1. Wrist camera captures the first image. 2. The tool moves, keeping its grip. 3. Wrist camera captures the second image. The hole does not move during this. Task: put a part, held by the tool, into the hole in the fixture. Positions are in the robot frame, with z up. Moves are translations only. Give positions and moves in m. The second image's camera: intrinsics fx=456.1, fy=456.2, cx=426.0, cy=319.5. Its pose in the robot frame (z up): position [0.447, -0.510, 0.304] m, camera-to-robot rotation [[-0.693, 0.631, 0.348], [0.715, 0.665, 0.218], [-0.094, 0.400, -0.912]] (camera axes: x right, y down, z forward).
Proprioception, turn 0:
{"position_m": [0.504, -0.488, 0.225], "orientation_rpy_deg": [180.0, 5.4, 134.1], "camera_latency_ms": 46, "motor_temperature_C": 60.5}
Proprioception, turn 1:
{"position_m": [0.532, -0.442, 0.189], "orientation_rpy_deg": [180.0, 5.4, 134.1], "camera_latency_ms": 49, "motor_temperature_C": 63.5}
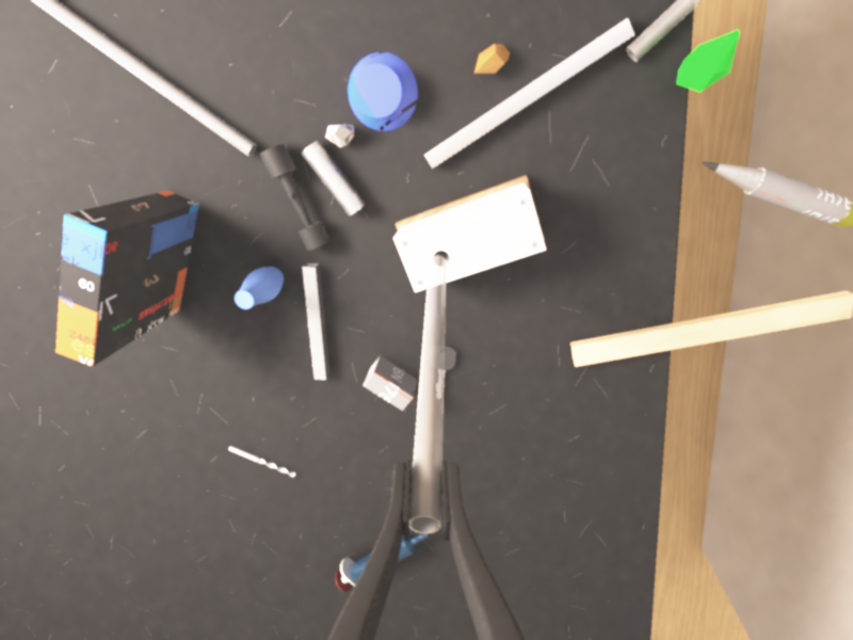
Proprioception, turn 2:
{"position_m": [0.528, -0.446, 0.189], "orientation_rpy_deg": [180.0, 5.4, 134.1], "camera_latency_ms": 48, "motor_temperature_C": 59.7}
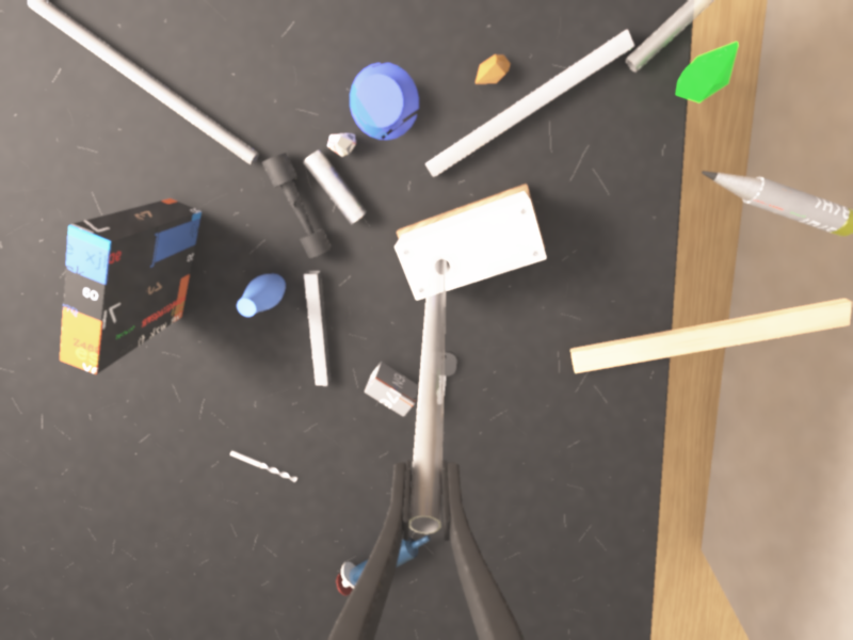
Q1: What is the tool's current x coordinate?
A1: 0.528
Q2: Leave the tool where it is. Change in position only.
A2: [0.000, 0.000, 0.000]
